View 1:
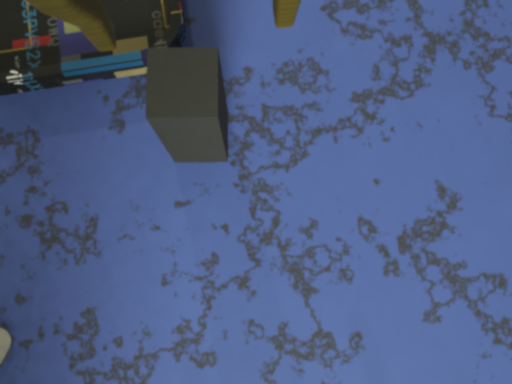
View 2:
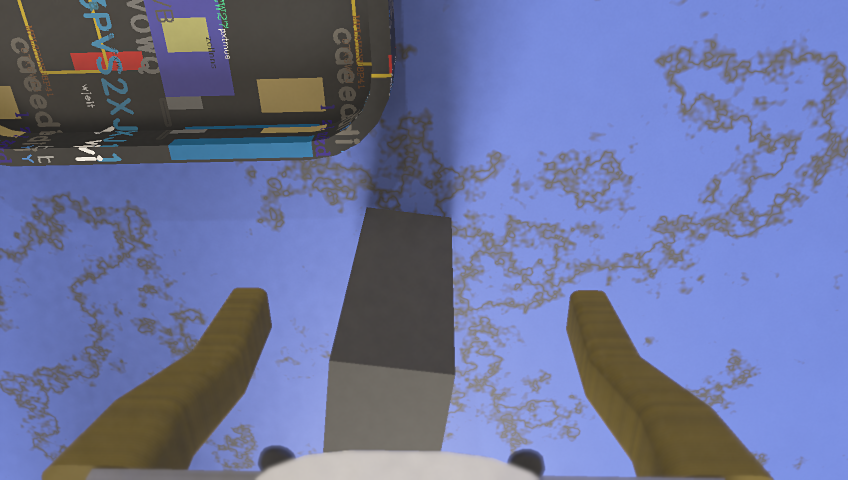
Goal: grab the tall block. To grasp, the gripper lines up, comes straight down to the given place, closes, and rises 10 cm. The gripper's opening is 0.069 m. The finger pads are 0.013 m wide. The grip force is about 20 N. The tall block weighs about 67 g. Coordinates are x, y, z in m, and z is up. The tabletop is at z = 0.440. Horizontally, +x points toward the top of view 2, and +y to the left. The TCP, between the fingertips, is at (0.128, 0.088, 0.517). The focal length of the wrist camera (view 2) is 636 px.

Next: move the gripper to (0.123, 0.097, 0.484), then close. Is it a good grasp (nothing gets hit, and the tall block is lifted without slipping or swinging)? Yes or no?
No

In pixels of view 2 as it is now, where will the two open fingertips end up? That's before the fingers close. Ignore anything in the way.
(270, 255) and (515, 257)

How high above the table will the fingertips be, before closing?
0.044 m

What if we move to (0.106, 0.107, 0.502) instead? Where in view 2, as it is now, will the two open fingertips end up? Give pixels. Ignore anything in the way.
(222, 344) and (478, 347)

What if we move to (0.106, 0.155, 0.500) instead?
(50, 336) and (300, 339)

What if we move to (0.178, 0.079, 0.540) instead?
(254, 139) and (682, 139)

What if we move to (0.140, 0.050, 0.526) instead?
(435, 289) and (767, 292)
